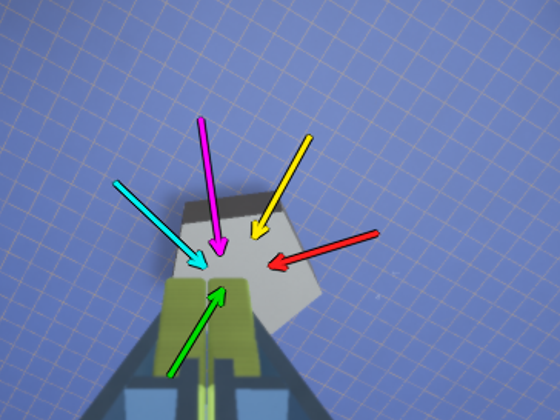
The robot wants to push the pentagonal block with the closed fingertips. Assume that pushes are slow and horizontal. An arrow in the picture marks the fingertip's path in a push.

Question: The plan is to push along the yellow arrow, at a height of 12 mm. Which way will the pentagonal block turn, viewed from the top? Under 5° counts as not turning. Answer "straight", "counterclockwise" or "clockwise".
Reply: straight

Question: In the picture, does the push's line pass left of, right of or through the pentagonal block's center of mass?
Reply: Through it

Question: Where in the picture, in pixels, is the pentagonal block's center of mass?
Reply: [239, 266]

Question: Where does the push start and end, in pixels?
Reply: From [309, 137] to [254, 236]
